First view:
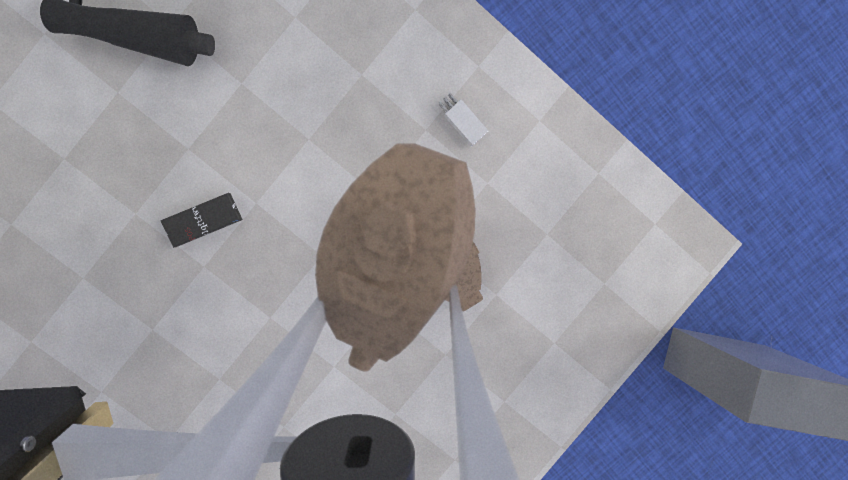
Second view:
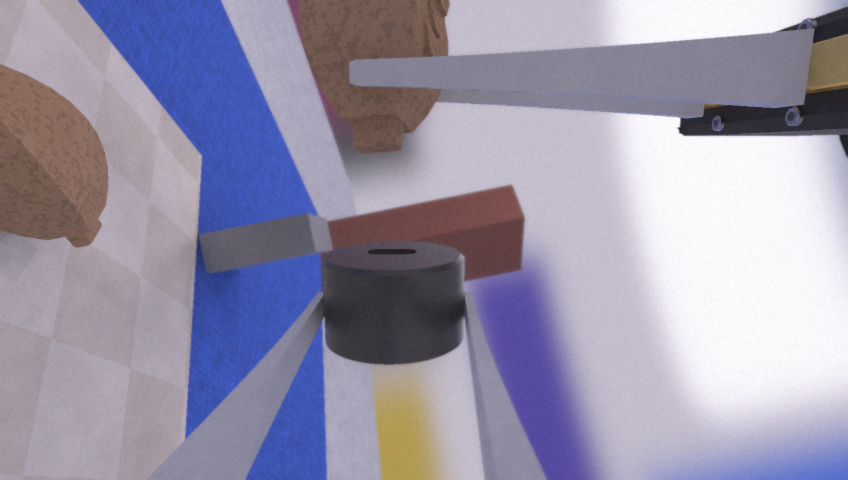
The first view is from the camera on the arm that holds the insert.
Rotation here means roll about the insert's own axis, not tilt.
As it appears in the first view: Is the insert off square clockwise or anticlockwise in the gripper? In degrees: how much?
clockwise, 16°
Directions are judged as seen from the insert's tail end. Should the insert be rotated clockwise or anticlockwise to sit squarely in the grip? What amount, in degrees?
anticlockwise, 16°
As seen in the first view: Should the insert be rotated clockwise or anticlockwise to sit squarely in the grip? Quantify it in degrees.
anticlockwise, 16°
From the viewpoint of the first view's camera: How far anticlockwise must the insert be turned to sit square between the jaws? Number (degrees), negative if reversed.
16
